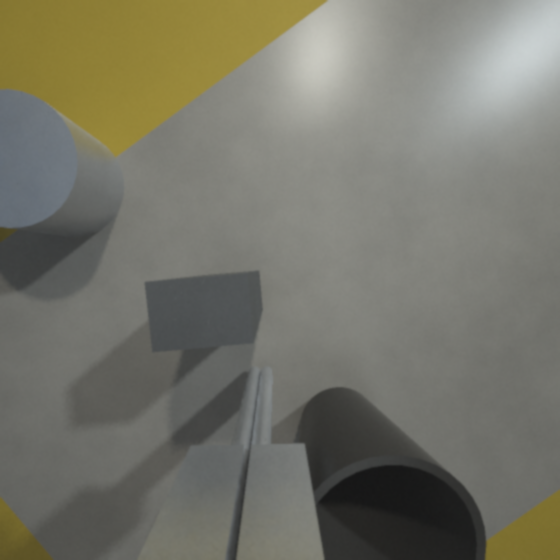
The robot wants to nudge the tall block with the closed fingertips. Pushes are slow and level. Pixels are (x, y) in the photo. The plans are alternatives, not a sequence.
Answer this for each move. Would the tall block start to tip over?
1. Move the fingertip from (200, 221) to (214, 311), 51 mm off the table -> Yes
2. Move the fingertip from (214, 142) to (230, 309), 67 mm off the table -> Yes
